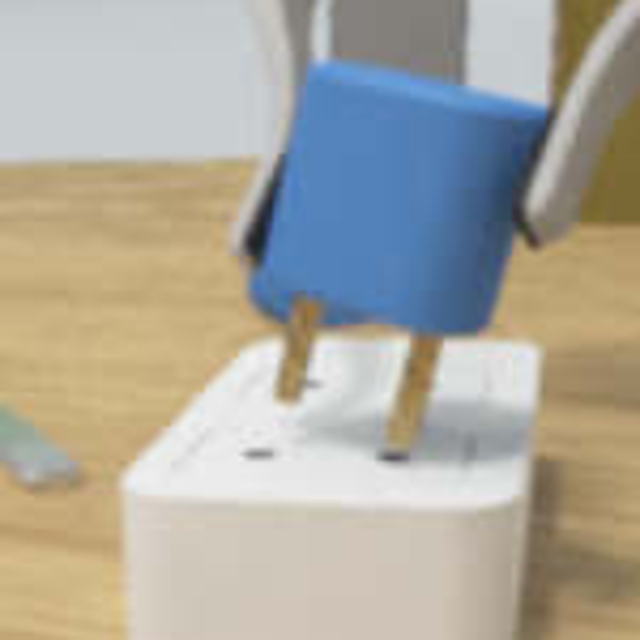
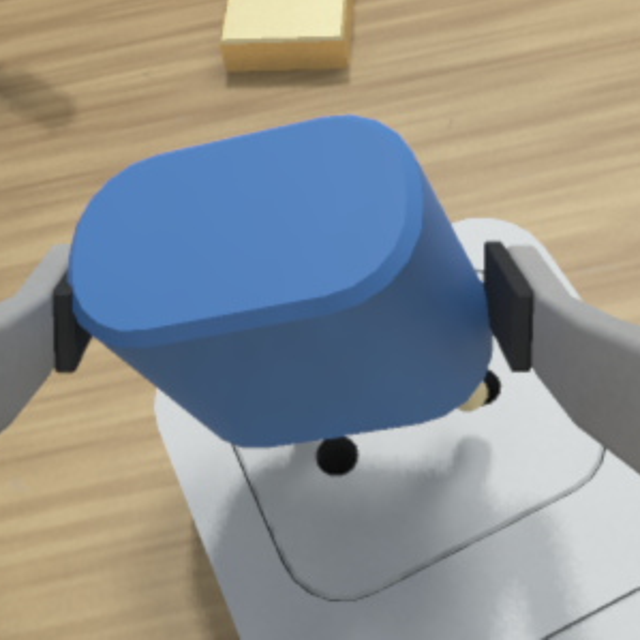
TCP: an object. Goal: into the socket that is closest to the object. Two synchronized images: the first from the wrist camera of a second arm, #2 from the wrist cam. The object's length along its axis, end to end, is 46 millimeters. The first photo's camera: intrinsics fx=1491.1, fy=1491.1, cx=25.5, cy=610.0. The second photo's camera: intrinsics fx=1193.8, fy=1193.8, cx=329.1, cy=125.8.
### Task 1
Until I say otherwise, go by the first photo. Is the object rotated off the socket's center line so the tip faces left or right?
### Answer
left

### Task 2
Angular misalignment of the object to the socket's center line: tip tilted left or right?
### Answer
left

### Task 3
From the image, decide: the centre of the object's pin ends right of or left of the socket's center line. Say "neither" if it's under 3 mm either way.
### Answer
neither

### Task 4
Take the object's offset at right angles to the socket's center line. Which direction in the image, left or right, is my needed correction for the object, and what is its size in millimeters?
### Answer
Left, 2.1 mm

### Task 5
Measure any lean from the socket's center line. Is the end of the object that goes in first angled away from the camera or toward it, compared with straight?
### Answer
away

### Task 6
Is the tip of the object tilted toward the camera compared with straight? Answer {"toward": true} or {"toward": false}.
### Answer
{"toward": false}

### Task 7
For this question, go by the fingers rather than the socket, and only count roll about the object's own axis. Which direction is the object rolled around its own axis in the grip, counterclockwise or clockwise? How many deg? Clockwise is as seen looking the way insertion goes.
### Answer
counterclockwise, 2°

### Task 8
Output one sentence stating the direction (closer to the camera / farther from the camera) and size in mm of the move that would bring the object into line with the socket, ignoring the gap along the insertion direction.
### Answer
Move it 0.6 mm farther from the camera.

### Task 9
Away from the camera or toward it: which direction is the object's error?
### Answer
Toward the camera.

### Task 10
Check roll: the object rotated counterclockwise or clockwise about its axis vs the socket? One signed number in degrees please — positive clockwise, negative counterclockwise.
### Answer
+23
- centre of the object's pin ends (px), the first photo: (340, 423)
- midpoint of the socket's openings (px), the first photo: (325, 455)
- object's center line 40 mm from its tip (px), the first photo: (415, 135)
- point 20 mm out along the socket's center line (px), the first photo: (326, 317)
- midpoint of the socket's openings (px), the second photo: (409, 420)
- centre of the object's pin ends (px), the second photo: (388, 407)
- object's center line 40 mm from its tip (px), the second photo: (261, 255)
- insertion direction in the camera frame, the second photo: [0.12, 0.63, 0.77]
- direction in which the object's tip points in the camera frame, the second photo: [0.32, 0.52, 0.79]
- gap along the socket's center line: 4.9 mm
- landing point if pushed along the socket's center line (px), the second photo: (392, 426)
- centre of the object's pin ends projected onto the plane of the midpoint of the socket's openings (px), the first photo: (340, 457)

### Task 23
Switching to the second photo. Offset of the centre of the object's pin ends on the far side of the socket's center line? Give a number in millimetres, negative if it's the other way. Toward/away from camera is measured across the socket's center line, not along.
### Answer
-0.4
